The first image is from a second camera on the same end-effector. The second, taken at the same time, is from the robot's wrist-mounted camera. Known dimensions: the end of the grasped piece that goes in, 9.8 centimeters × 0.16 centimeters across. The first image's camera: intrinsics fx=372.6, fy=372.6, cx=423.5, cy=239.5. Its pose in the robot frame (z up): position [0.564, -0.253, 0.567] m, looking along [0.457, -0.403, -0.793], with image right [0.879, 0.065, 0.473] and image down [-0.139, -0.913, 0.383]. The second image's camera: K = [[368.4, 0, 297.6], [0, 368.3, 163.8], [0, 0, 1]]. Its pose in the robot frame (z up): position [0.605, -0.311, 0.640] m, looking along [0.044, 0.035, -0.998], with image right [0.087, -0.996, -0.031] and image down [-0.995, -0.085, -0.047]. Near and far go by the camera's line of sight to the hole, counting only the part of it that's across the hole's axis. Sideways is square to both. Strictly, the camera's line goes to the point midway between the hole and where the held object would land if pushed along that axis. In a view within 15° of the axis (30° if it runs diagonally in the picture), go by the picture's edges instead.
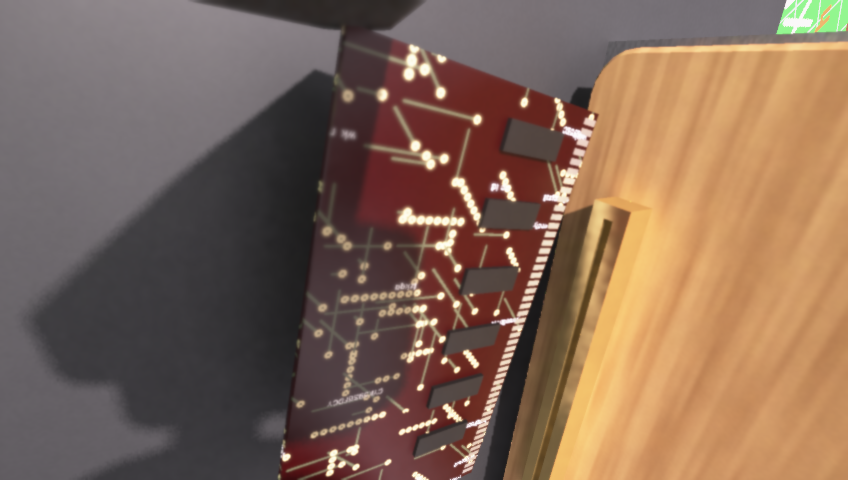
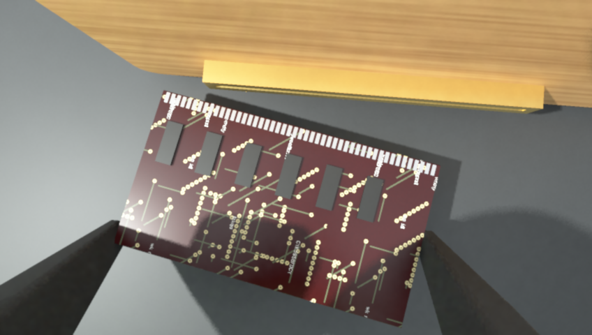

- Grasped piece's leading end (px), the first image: (522, 321)
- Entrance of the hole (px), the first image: (558, 396)
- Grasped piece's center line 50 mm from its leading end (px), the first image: (321, 356)
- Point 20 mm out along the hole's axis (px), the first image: (498, 423)
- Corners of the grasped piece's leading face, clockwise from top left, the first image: (588, 126), (594, 127), (474, 465), (470, 460)
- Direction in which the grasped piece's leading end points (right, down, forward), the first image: [0.82, 0.01, 0.57]
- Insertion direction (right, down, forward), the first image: [0.88, -0.14, 0.46]
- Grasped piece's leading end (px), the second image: (299, 127)
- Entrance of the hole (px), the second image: (367, 98)
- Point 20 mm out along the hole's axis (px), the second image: (362, 160)
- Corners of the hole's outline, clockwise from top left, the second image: (221, 85), (519, 109), (515, 110), (222, 87)
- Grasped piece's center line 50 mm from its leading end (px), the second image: (258, 271)
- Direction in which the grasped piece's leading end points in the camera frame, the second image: [0.27, -0.96, 0.10]
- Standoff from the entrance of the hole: 10 mm
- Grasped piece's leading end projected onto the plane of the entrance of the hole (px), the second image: (302, 98)
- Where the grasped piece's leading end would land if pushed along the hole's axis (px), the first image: (552, 311)
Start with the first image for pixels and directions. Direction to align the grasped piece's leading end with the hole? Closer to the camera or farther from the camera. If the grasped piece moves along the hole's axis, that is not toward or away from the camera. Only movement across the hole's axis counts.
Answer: Farther
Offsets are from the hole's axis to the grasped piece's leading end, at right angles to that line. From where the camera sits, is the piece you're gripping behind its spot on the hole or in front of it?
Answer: In front
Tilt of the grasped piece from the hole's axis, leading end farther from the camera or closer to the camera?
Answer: Farther
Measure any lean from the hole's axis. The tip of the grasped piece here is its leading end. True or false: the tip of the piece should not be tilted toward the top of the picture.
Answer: False
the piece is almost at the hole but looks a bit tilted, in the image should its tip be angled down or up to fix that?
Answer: its tip should be angled up.
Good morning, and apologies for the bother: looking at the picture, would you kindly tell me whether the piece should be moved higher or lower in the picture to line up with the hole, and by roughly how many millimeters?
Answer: Lower, by 19 mm
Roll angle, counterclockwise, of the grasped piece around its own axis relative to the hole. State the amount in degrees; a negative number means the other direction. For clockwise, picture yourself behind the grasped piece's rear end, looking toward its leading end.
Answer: 0
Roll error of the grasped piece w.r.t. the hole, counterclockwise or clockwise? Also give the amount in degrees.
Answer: 0°
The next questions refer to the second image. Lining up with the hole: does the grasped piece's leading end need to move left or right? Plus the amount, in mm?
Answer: Right, 22 mm
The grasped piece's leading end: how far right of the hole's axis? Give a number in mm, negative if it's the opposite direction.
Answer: -22
